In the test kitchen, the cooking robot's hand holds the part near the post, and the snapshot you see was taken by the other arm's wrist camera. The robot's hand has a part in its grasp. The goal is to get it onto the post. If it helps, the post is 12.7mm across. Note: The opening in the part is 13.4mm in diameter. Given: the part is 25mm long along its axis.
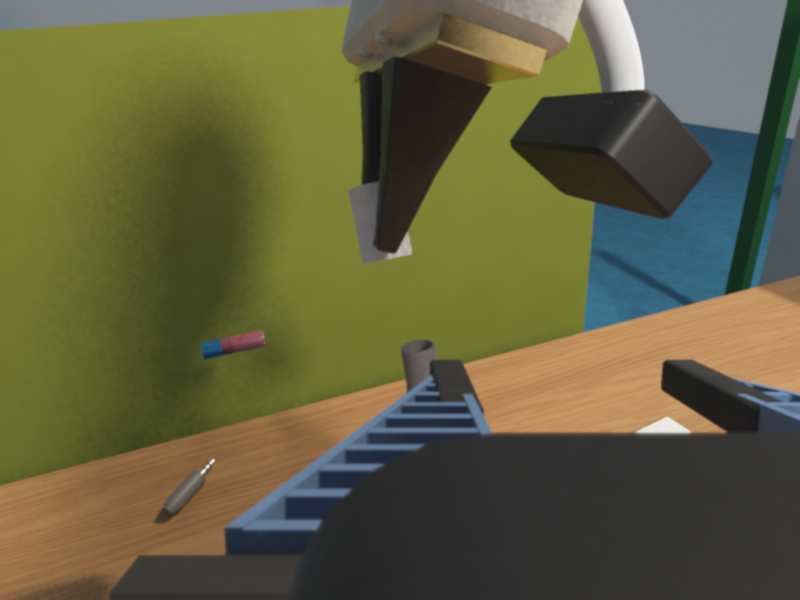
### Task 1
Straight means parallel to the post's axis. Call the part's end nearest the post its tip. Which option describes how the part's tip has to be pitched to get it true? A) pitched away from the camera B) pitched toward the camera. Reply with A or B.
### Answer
A
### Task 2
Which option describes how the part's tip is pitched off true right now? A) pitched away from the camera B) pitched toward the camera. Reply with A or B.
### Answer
B
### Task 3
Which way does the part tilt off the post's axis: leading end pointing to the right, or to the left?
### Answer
Right
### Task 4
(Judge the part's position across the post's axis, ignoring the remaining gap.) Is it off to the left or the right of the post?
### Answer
left
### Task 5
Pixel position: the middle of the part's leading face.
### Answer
[387, 258]
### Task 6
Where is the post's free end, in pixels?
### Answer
[418, 346]
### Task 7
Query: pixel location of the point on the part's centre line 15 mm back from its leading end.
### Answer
[379, 215]
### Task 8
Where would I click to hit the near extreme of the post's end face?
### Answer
[419, 352]
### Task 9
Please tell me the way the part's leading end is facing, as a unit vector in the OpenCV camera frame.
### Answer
[0.19, 0.98, 0.09]
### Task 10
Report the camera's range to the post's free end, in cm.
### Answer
19.4 cm
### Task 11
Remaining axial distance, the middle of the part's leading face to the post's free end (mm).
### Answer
33.7 mm
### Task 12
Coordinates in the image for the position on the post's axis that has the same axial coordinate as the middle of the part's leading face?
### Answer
[404, 255]
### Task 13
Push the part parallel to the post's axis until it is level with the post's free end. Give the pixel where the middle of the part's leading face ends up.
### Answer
[402, 349]
